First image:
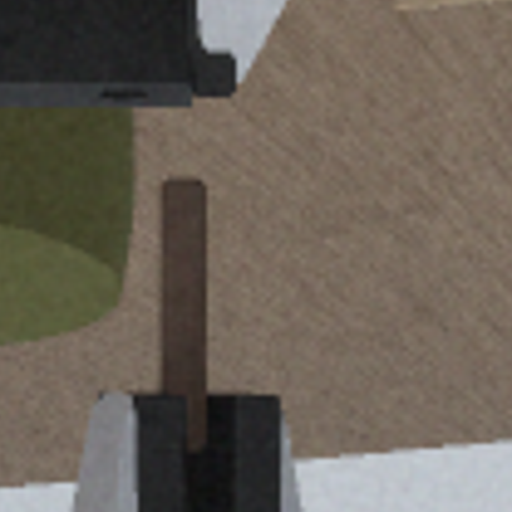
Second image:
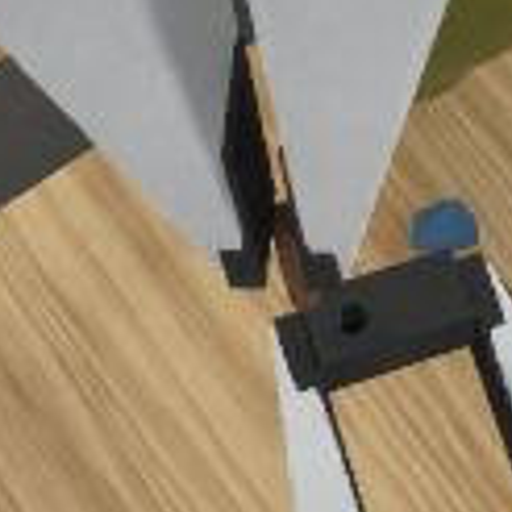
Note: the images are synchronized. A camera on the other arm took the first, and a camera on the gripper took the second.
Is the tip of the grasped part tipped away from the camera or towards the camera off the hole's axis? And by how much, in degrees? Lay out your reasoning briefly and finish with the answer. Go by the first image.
If it were straight, the grasped part would be seen about 82° from end-on
It's seen about 82° from end-on
Its tail end leans 82 - 82 = 0°
=> 0 deg
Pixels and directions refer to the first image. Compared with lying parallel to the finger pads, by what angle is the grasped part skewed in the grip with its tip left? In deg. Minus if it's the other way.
+1
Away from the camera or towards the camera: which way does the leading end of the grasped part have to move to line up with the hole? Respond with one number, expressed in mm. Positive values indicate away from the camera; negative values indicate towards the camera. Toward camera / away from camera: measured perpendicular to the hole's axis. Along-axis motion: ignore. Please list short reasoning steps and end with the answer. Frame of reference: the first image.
The first image: tip at (183, 179), hole at (123, 94)
The second image: tip at (304, 297), hole at (352, 319)
Let g be the gap along the axis, d the offset away from the first image's camera, and s the offset to the right in the first image
s ≈ 7.5 mm
In the first image it looks 10.3 mm out along the axis: 0.98 g + 0.2 d = 10.3
In the second image it looks 4.8 mm out along the axis: 0.37 g + 0.92 d - 0.14 s = 4.8
Solving: g = 10.0 mm, d = 2.3 mm
=> -2.3
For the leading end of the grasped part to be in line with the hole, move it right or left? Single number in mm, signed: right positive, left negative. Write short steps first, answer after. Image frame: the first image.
Tip at (183, 179), hole at (123, 94)
Gap along the axis ≈ 10.1 mm
Pushed straight in, it lands at (184, 98)
Its miss has a component of 61.2 px right
Scale that way ≈ 8.13 px/mm
Offset = 61.2 / 8.13 = 7.5 mm
=> -7.5
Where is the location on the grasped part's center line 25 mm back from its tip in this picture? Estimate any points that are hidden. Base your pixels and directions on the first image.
(183, 391)
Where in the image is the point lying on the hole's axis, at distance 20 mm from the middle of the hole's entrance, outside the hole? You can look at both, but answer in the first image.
(120, 259)
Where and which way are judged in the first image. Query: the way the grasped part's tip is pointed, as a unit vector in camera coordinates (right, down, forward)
[0.00, -0.96, 0.27]
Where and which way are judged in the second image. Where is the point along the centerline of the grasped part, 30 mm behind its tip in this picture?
(287, 219)
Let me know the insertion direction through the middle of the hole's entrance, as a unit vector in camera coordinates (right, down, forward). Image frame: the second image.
[0.00, 0.48, 0.88]
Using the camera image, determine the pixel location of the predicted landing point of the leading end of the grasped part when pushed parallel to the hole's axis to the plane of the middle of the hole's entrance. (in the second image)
(309, 318)
